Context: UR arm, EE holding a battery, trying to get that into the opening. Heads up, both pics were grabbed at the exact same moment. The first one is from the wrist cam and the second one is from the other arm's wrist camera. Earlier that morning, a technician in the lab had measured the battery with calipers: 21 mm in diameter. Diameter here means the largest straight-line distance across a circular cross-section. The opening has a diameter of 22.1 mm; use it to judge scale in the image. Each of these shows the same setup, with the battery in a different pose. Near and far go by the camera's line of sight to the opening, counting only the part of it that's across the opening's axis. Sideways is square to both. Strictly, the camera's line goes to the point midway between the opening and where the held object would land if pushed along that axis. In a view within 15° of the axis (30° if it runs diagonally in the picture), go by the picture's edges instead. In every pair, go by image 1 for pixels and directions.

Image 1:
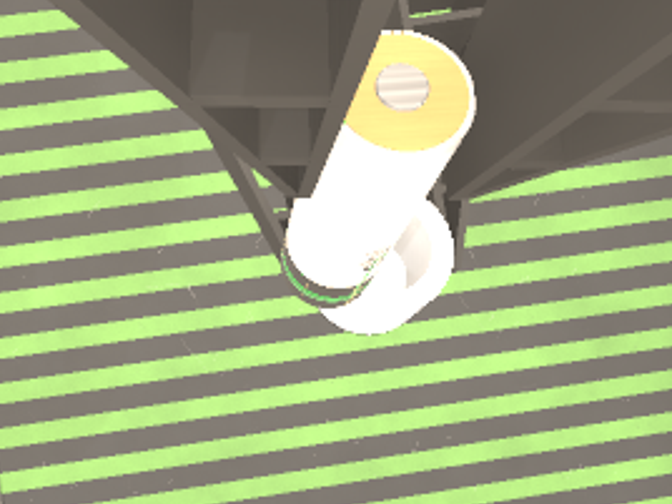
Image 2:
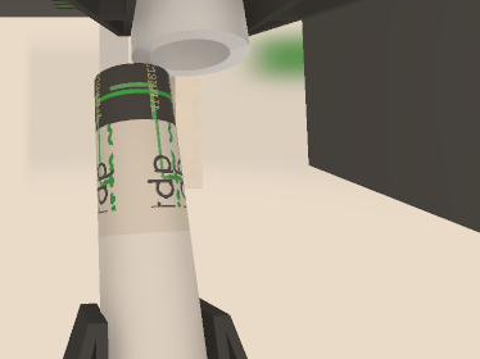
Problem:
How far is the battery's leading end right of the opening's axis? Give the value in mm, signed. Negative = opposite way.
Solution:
-10.2

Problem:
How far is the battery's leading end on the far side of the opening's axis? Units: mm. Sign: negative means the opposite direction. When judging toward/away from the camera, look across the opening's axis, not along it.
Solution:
-12.8

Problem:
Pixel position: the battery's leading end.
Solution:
(325, 265)

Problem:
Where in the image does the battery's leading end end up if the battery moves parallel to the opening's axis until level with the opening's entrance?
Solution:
(323, 271)

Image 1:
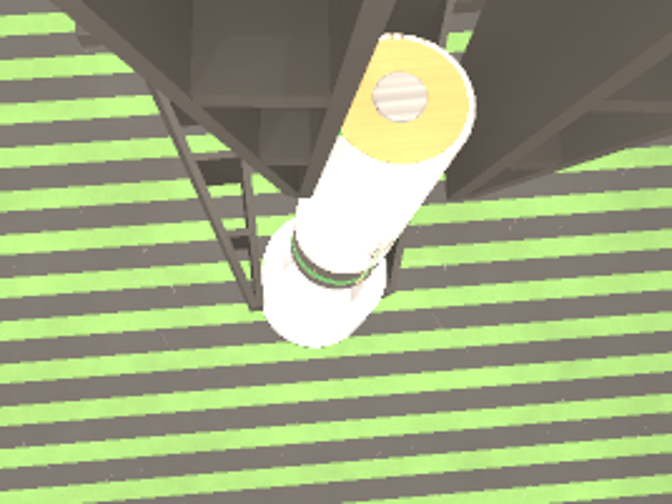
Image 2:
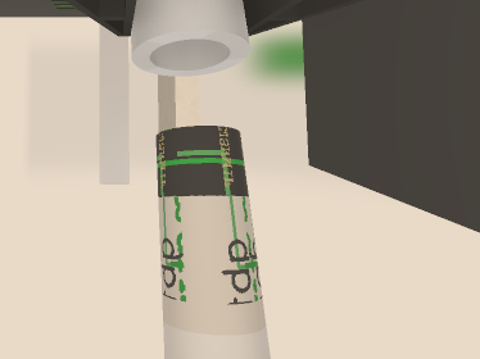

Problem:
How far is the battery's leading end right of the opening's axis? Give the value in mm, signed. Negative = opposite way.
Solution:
0.1

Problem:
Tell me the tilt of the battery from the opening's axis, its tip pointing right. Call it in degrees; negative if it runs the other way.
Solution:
0

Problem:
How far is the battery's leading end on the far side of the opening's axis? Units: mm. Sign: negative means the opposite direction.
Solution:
0.3

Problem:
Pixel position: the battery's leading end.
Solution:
(335, 245)

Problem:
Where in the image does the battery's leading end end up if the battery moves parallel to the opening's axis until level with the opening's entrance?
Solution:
(325, 268)

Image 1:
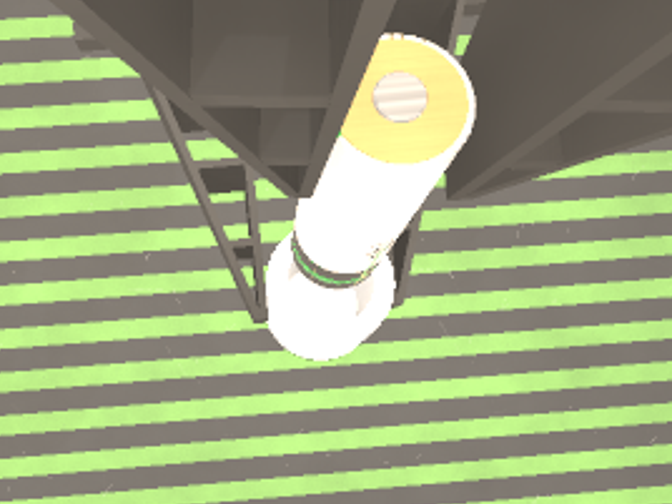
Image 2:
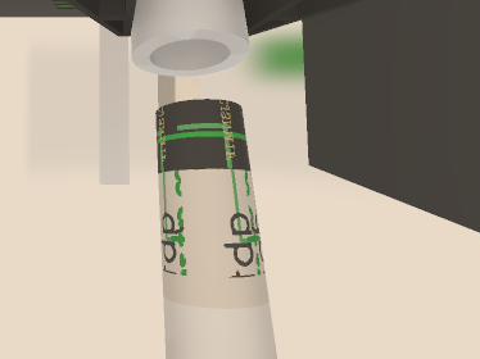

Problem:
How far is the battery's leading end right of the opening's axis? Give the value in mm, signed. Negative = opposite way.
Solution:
-2.5

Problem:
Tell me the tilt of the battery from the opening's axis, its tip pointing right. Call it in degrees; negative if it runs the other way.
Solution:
0

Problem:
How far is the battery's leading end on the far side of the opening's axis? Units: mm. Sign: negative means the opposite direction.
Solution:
3.8

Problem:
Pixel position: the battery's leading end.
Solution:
(335, 245)

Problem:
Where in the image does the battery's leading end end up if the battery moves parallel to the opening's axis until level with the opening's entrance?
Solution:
(327, 264)

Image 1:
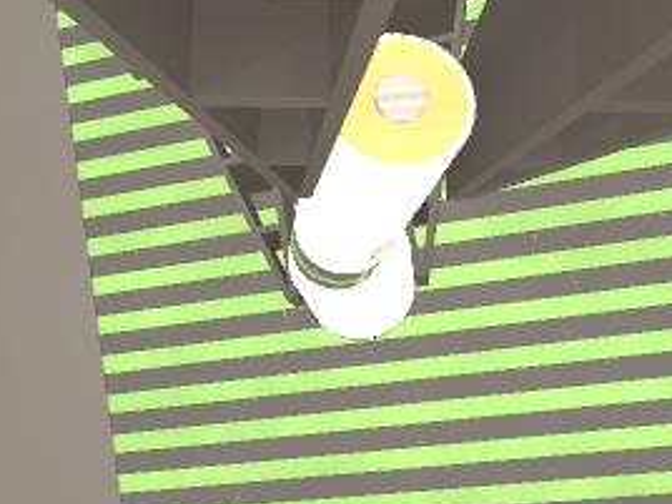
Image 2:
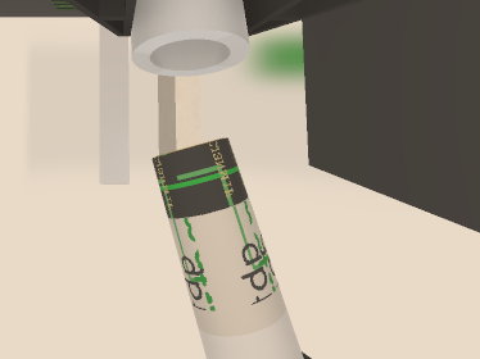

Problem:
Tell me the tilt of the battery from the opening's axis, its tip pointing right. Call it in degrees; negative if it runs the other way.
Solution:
-13

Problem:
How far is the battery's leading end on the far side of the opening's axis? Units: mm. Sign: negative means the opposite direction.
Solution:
-5.6

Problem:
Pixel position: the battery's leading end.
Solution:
(335, 245)

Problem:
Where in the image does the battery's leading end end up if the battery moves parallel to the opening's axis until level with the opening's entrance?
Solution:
(348, 276)

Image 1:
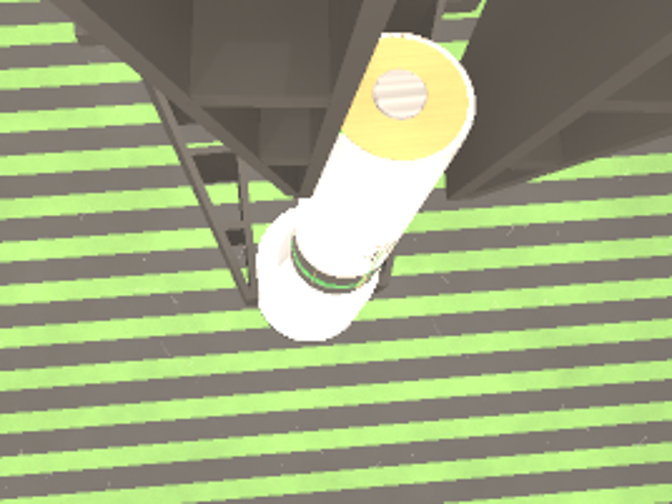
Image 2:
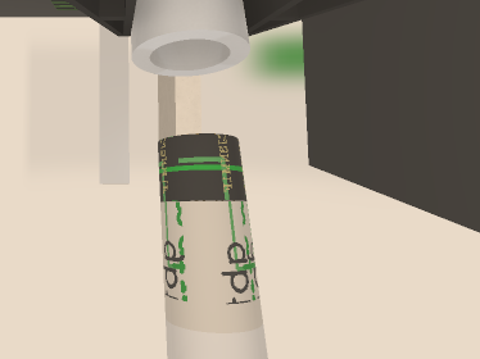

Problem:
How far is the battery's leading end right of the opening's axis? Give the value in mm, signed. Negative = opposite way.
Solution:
3.0

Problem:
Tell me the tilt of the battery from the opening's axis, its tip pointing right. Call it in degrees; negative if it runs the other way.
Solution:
0

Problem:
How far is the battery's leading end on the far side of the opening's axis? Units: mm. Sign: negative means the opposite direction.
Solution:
-3.3

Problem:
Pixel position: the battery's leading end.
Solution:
(335, 251)

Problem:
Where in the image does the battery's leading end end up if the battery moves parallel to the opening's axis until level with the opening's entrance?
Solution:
(325, 276)
